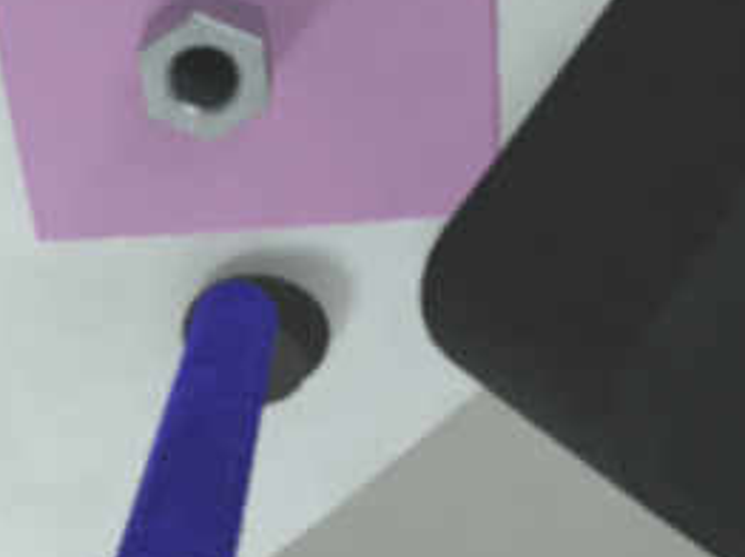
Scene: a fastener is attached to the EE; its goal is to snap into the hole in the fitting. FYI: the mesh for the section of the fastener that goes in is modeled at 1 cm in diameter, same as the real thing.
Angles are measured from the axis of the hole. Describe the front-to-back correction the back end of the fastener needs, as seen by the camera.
Leaning away from the camera

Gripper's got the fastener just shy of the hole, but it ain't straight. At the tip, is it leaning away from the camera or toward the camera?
Away

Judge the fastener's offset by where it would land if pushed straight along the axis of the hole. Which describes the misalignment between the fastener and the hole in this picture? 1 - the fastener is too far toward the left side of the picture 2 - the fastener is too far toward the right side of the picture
2

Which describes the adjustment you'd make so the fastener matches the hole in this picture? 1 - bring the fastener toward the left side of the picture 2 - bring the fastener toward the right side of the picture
1

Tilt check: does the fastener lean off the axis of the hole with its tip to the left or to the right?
right

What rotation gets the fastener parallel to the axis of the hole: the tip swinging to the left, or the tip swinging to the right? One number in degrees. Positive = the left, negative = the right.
+4.2

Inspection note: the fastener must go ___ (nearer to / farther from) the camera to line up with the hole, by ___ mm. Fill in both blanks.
Farther from, 2 mm

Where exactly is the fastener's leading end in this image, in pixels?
(236, 317)

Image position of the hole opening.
(203, 80)

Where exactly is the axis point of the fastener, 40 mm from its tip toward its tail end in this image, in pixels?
(189, 508)

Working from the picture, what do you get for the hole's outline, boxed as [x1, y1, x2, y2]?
[168, 48, 238, 111]

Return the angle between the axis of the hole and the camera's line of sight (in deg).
26.6°

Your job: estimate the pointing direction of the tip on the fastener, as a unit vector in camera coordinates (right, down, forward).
[0.10, -0.19, 0.98]

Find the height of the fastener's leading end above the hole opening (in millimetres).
65 mm

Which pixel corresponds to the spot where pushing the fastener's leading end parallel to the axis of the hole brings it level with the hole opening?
(259, 77)
